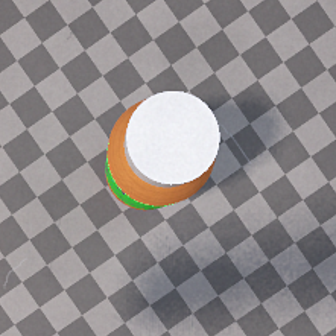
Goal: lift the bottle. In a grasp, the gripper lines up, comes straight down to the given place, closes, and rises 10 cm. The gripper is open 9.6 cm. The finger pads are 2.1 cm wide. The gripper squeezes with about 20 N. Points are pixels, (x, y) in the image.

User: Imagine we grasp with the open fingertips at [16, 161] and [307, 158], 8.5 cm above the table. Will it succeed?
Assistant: Yes
